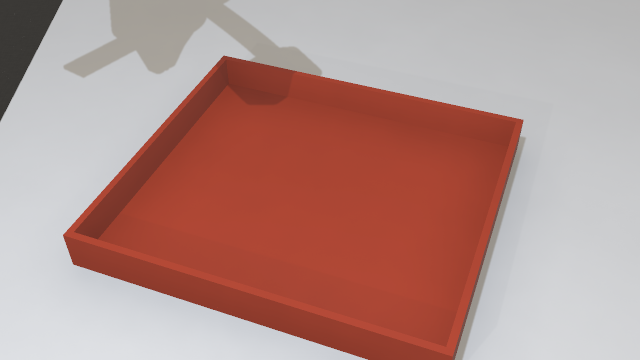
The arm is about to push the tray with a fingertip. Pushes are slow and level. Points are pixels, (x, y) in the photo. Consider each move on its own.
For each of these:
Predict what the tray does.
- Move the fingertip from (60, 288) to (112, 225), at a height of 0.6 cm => It slides, and turns clockwise by about 10° (seen from above).
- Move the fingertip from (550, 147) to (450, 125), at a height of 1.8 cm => It slides, and turns counterclockwise by about 15° (seen from above).
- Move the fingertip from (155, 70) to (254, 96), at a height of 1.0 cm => It slides, and turns clockwise by about 10° (seen from above).
